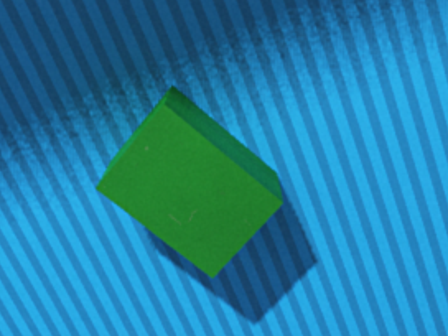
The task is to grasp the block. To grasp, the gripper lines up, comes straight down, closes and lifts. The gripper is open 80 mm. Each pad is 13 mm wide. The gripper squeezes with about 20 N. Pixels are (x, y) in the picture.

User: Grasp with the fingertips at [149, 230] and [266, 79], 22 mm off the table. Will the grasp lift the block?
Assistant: Yes.
